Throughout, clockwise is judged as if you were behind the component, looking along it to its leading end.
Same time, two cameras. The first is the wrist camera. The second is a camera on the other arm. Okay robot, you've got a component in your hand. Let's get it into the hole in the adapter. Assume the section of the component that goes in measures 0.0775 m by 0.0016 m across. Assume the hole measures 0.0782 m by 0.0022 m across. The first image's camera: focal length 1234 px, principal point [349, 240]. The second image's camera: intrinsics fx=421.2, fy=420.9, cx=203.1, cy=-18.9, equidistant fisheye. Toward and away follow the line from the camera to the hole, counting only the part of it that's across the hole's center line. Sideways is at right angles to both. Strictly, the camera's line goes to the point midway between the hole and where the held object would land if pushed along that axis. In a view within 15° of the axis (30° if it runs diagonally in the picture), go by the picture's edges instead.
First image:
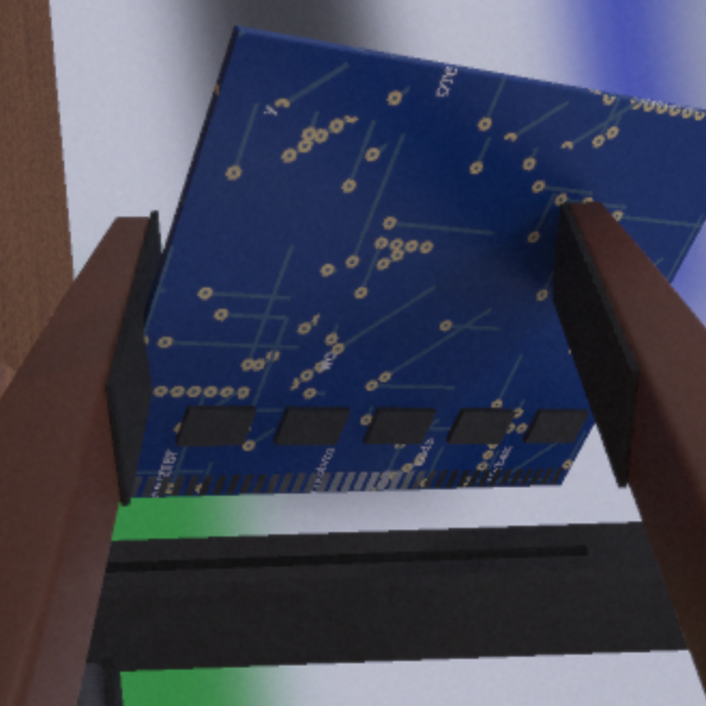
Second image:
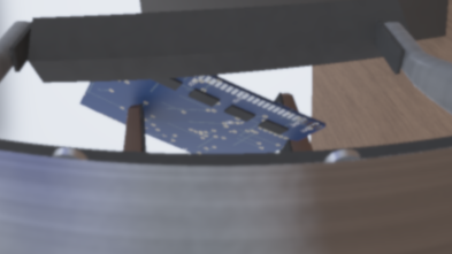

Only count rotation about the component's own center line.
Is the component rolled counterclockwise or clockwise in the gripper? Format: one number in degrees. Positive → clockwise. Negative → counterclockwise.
-22
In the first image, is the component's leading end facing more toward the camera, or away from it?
away
